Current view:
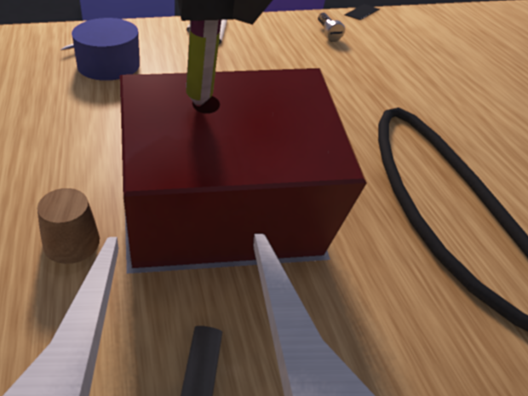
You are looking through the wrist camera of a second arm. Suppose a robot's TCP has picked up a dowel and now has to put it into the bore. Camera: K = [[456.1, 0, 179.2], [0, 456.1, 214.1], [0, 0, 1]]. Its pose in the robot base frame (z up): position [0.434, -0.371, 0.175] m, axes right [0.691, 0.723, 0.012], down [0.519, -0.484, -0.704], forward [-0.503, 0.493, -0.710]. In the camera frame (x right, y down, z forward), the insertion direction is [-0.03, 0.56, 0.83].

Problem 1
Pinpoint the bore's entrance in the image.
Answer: (206, 103)
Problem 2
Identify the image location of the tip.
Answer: (198, 103)
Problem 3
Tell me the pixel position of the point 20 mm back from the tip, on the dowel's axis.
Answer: (202, 60)
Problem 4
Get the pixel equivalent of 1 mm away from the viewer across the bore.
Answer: 1.7
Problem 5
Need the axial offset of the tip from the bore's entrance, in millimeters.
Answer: 1
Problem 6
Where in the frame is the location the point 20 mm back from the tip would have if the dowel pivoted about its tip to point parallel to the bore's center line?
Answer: (201, 60)
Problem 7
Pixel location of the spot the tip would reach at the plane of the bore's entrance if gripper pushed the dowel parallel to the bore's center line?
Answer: (198, 105)
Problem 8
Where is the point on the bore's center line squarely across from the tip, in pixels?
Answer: (206, 101)
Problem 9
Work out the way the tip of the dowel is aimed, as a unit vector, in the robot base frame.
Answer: [-0.14, 0.11, -0.98]
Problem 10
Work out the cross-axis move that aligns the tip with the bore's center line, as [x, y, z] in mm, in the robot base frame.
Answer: [1.3, 3.2, 0.2]
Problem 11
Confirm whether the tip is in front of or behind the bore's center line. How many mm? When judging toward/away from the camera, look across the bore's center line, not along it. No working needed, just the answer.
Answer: 2 mm in front
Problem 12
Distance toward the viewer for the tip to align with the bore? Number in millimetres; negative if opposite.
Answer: -2
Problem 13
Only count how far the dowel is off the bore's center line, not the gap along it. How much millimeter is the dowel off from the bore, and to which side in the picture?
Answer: 3 mm to the left
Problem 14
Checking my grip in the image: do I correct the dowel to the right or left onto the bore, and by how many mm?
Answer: Right, 3 mm
